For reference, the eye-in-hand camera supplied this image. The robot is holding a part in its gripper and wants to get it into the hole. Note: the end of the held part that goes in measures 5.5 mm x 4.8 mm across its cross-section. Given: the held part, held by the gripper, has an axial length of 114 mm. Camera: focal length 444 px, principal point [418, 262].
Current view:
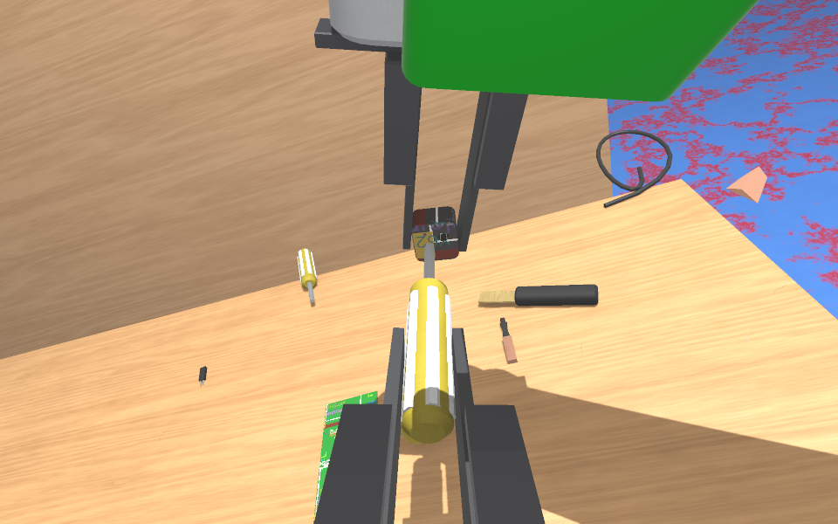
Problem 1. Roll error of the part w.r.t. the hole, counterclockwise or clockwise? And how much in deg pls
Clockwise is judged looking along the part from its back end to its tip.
Unclear from this view: somewhere between 21 deg clockwise and 9 deg counterclockwise. I'd look again from closer, or from another side.
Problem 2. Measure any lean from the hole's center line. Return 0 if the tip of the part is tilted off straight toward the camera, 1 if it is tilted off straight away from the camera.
1
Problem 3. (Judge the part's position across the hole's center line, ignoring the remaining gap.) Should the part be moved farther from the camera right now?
No
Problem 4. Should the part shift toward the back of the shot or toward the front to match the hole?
Toward the front
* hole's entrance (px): [443, 237]
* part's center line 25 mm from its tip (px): [429, 274]
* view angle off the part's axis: 34 deg
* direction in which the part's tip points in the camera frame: [0.02, -0.59, 0.81]
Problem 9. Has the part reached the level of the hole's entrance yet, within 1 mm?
no
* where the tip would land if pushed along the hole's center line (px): [429, 240]
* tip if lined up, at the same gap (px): [443, 243]
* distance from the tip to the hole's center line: 8 mm
